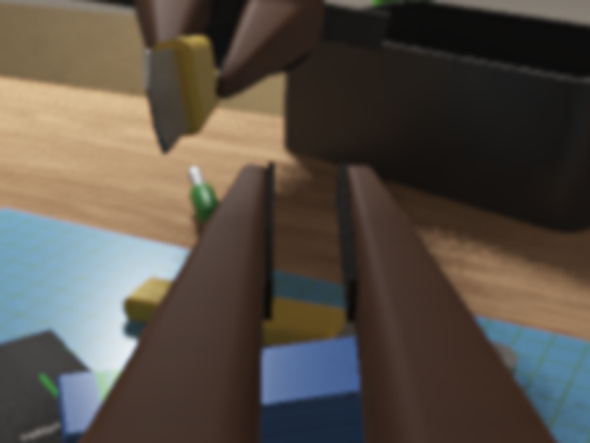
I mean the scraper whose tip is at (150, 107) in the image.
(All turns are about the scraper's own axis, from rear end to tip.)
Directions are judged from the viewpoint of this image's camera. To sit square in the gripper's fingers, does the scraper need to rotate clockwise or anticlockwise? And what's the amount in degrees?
19° clockwise
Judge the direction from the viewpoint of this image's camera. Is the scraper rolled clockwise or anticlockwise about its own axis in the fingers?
Anticlockwise
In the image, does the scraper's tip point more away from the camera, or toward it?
Toward
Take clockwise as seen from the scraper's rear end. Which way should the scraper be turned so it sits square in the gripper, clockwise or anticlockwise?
Anticlockwise
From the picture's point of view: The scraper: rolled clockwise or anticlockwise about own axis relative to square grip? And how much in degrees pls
19° anticlockwise
